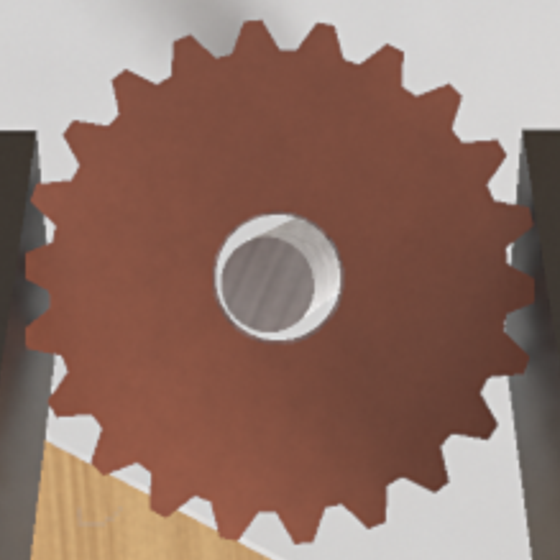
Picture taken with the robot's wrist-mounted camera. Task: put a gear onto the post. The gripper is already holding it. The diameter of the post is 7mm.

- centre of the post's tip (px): (267, 284)
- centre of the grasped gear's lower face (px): (277, 277)
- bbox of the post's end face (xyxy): [220, 236, 314, 332]
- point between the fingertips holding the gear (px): (278, 229)
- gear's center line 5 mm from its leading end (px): (277, 277)
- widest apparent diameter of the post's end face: 97 px
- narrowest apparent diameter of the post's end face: 92 px
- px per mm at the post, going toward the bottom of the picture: 13.7
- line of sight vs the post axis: 14°
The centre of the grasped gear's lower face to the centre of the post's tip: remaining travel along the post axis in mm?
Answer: Unclear when looking along the axis: roughly 0 to 14 mm. A side view would help.
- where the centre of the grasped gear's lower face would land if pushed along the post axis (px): (306, 259)
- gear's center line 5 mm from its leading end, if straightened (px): (262, 286)
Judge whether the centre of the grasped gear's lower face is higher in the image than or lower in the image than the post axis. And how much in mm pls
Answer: 1.9 mm higher
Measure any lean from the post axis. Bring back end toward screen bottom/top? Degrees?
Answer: Toward screen bottom, 7°
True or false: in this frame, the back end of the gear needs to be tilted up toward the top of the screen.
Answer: False
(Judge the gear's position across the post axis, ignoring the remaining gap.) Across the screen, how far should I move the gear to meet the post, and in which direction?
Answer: 2.9 mm to the left
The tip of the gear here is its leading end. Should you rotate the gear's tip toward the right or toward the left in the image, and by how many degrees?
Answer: Toward the right, 11°
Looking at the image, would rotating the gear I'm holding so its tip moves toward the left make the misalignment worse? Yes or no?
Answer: Yes
